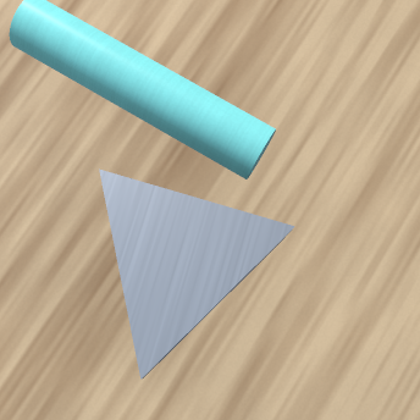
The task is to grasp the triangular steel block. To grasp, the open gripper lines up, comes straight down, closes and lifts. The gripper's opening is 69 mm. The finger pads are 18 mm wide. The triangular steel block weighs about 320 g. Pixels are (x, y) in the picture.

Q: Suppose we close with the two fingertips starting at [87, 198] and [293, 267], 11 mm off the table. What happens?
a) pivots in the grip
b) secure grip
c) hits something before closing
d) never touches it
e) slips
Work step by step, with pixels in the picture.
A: Way in: clear.
The fingers overlap it by 14 mm from their tips.
Width at the pads: 59 mm
Once gripped, the pads press on it head-on.
Weight: about 320 g
Center of mass: [177, 262], 14 mm horizontally from the middle of where it's gripped
The pads can hold that.
Answer: b
